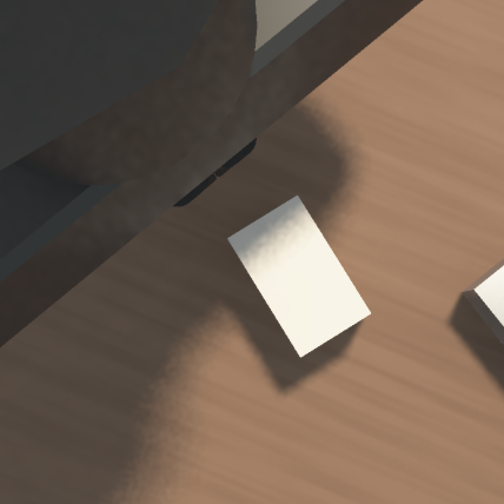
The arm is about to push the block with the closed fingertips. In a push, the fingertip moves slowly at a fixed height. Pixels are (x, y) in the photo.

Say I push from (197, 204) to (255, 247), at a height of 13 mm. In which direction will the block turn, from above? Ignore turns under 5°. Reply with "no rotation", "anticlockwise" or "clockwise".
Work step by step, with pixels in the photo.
In the photo, it goes mostly right.
The center of mass is at (301, 278).
The push's line passes through the center of mass.
Pushing right, through the center of mass, slides it with almost no turn.
Answer: no rotation
